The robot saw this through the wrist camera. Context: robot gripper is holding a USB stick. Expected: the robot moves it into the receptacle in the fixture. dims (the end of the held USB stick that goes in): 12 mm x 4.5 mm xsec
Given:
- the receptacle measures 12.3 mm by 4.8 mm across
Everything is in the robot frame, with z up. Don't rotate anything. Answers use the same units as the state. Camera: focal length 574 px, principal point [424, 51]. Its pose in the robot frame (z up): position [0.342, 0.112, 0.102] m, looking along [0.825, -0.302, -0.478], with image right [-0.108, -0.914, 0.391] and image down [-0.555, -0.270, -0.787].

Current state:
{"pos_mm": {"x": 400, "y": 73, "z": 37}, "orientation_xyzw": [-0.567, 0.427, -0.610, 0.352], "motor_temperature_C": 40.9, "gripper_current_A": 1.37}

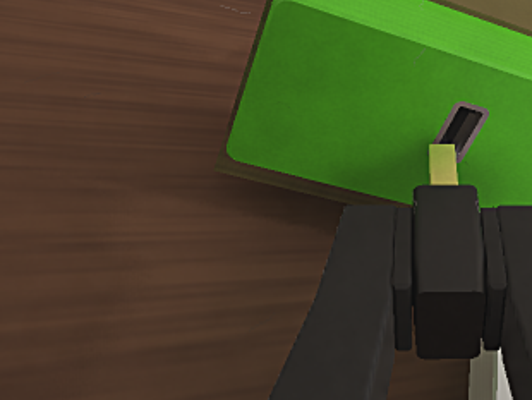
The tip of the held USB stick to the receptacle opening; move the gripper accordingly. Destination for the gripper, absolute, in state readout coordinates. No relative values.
{"x": 405, "y": 71, "z": 42}
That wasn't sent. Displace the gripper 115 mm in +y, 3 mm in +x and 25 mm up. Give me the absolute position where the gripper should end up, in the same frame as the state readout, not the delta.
{"x": 403, "y": 188, "z": 62}
